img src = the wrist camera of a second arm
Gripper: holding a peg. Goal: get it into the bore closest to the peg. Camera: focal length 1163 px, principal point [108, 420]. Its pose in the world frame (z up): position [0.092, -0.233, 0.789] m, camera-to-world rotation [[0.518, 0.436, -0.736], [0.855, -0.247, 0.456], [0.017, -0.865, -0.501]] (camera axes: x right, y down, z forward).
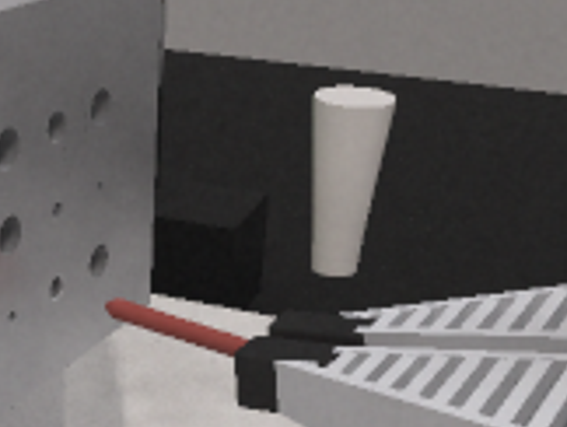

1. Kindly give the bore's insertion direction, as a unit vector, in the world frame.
[-0.88, -0.48, 0.00]
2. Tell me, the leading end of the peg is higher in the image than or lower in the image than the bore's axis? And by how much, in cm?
Lower, 0.1 cm
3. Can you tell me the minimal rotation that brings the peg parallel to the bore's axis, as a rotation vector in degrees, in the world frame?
[1, -2, 3]
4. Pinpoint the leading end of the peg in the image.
[105, 304]
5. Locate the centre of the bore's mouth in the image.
[57, 287]
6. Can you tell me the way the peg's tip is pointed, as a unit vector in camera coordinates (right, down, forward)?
[-0.84, -0.31, 0.44]
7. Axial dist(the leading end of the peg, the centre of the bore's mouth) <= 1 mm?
No
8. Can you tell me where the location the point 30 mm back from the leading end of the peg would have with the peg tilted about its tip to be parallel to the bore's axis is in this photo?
[233, 337]
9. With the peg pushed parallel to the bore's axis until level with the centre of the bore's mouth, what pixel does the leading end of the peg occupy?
[61, 293]
